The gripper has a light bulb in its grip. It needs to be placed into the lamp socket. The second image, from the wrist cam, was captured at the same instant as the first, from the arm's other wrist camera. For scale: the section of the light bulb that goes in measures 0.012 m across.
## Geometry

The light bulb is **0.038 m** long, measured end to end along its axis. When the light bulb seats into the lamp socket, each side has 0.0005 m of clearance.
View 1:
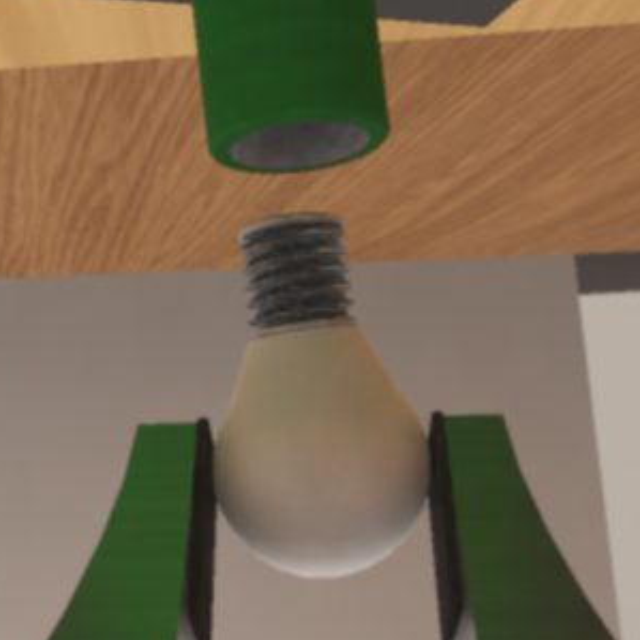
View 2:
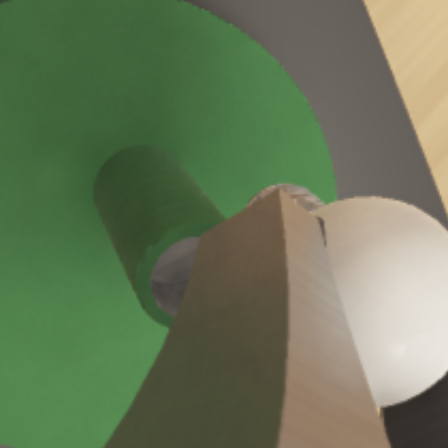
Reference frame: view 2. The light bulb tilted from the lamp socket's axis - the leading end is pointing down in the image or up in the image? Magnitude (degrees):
1 degree down
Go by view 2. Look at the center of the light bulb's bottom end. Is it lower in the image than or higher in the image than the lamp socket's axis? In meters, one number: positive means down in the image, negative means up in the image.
-0.009
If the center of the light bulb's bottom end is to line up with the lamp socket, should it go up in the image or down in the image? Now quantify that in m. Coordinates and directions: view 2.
0.009 m down
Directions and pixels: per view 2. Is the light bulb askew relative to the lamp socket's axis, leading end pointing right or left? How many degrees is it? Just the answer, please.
0 degrees
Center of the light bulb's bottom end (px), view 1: (290, 225)
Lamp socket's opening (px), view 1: (299, 146)
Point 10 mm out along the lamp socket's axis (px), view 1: (311, 252)
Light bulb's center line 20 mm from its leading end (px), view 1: (314, 410)
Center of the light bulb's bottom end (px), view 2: (278, 223)
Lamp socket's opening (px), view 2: (196, 278)
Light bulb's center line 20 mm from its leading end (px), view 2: (342, 281)
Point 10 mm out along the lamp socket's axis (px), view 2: (217, 311)
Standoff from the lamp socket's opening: 0.004 m
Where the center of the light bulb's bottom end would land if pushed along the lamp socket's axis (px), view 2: (268, 212)
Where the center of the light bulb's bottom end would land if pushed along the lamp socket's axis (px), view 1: (286, 189)
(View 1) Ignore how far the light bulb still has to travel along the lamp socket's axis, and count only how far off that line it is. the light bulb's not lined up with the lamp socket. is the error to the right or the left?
to the left
